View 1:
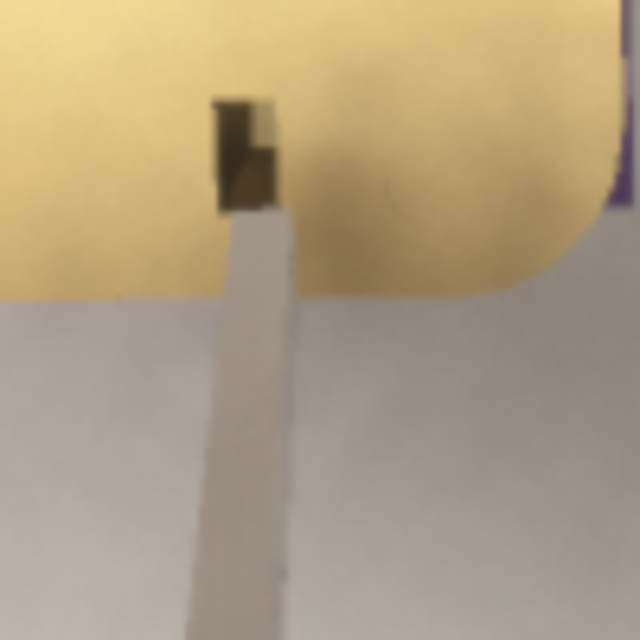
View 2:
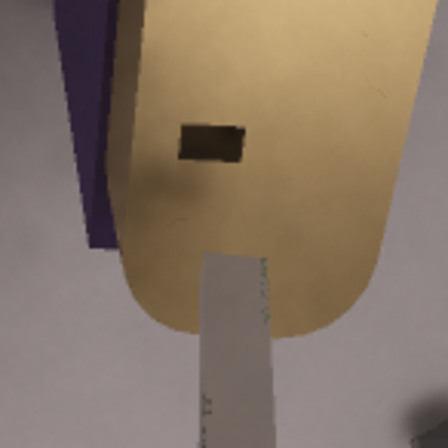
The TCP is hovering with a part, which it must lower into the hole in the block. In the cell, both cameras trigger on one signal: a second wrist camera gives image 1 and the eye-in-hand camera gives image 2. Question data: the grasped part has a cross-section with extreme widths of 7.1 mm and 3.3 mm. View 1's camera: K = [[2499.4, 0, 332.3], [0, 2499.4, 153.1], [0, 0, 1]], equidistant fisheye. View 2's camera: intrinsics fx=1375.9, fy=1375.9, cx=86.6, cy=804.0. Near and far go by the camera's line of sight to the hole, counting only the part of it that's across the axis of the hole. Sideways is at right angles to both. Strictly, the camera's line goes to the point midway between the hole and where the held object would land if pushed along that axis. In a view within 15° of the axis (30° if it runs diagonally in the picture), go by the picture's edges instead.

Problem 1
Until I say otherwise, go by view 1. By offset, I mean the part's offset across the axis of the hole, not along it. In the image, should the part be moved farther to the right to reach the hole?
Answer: No

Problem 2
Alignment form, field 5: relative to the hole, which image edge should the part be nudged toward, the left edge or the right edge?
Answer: Left edge

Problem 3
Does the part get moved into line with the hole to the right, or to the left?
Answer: left

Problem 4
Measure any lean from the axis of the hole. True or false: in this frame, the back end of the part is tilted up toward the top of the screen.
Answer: False

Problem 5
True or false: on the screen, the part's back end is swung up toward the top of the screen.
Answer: False

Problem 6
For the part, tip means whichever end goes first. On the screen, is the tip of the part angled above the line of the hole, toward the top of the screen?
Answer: Yes

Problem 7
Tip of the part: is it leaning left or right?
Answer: Left.

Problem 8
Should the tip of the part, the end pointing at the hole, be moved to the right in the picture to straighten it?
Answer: Yes
